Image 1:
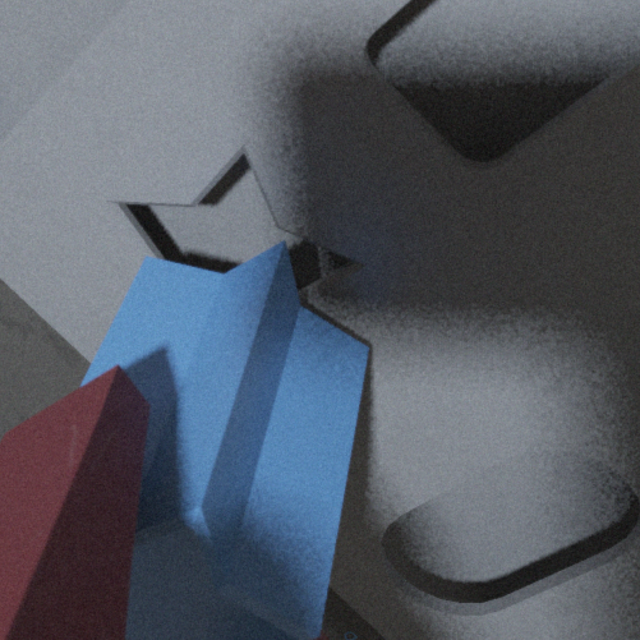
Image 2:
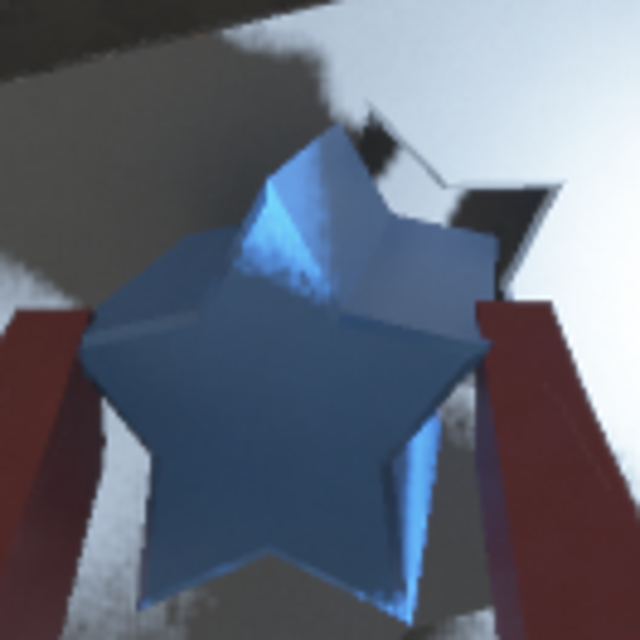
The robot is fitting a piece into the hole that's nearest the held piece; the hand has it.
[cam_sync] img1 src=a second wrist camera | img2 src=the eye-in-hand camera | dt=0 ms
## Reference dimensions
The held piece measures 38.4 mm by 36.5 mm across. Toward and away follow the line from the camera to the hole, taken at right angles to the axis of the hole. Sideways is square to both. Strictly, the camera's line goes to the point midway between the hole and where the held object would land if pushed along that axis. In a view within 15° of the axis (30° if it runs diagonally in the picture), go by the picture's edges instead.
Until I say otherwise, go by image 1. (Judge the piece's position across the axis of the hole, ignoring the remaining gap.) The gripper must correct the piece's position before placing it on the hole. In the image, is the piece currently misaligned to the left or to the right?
To the right
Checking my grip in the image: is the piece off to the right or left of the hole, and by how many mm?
Right, 7 mm
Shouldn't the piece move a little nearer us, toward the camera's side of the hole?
Yes
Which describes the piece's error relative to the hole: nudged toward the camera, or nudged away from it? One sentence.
It's nudged away from the camera.
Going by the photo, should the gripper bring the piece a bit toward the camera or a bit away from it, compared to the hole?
A bit toward the camera, 5 mm.
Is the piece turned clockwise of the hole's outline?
Yes.
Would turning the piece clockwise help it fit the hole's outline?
No.
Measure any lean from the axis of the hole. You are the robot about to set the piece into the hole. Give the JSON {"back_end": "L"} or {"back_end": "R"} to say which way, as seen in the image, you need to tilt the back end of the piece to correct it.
{"back_end": "L"}
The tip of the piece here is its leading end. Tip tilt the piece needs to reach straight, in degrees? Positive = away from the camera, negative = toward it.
+6°
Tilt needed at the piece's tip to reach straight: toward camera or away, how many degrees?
Away, 6°
